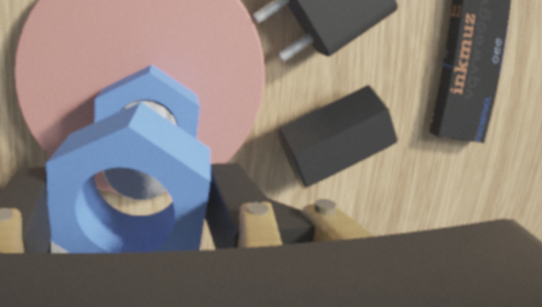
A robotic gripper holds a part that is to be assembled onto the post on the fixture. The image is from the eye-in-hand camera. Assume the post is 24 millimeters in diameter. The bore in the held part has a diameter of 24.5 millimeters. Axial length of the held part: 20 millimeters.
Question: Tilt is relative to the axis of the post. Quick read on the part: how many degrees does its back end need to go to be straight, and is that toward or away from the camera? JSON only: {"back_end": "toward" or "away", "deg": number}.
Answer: {"back_end": "toward", "deg": 3}

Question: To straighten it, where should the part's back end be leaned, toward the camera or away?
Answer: It should be leaned toward the camera.

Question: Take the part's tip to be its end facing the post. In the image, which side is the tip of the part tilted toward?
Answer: Right

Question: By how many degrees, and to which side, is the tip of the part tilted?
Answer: 4° to the right
